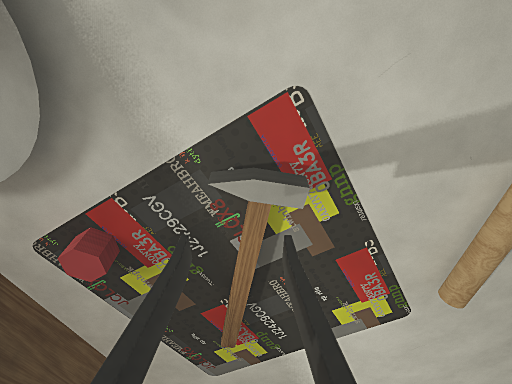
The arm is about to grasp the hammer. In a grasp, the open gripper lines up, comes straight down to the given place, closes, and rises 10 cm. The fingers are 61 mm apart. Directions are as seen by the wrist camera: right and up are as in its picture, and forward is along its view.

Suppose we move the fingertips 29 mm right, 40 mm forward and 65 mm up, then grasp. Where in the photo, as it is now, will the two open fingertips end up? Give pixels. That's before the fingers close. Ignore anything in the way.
(238, 156) and (314, 156)

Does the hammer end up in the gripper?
No
